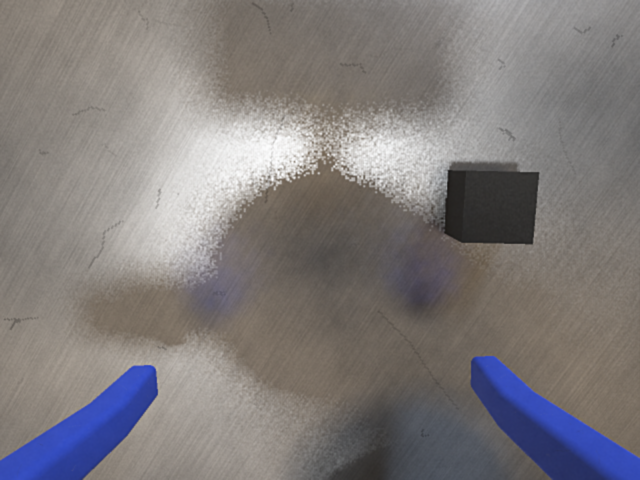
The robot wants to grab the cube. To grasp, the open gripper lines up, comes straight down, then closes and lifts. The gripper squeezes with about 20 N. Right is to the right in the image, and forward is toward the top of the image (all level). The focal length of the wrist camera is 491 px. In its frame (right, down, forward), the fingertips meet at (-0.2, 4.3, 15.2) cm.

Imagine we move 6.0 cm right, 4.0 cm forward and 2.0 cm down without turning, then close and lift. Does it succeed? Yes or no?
Yes

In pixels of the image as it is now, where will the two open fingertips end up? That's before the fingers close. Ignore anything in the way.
(349, 245) and (638, 236)
